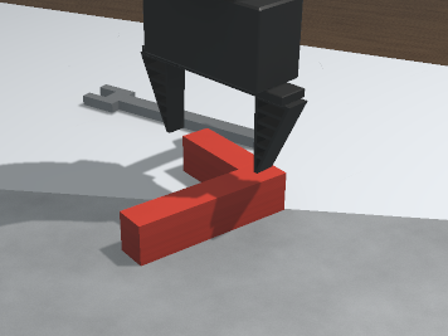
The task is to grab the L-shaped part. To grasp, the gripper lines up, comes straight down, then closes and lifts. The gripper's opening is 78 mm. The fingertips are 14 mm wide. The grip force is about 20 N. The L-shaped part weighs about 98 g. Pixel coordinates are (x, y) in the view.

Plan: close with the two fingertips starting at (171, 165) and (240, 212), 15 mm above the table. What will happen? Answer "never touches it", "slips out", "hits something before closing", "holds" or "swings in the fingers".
holds
